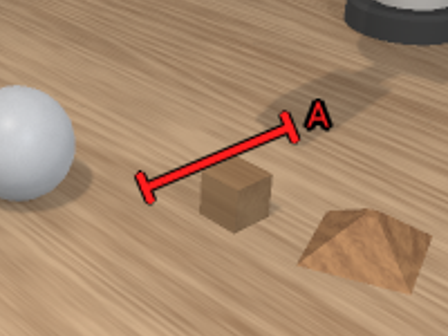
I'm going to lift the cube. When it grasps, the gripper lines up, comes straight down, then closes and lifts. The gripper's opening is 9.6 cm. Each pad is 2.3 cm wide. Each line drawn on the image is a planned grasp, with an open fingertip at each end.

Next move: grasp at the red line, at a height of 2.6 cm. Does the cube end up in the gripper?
No
